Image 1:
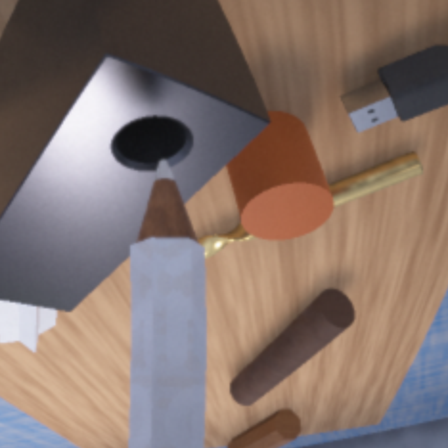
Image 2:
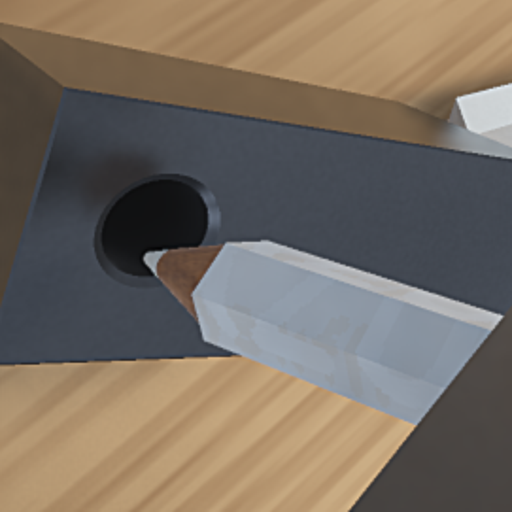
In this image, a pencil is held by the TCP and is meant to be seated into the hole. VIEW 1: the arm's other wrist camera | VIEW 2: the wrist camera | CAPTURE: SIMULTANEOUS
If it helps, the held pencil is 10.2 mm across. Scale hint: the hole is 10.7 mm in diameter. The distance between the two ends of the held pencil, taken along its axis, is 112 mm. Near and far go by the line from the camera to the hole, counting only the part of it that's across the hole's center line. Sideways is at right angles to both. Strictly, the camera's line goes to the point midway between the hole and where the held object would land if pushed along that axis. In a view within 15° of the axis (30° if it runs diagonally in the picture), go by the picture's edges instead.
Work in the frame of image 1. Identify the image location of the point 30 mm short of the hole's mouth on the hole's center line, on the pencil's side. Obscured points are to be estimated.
[186, 327]
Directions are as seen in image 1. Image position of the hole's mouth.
[152, 144]
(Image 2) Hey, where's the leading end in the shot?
[148, 257]
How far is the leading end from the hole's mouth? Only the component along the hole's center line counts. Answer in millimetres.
5.8 mm
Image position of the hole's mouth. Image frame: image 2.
[160, 230]
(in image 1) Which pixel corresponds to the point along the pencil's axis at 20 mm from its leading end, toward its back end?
[168, 303]
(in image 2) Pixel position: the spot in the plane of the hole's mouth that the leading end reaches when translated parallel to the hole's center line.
[130, 238]
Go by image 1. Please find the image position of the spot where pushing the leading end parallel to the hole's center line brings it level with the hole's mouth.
[156, 131]
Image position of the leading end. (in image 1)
[163, 161]
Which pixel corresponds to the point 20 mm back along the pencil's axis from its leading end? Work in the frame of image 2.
[298, 311]
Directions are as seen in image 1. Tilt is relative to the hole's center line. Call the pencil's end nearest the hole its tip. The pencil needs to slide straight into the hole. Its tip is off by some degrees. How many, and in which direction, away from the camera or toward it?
18.0 degrees, toward the camera.
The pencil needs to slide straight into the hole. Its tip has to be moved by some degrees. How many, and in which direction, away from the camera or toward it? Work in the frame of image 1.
18.0 degrees, away from the camera.
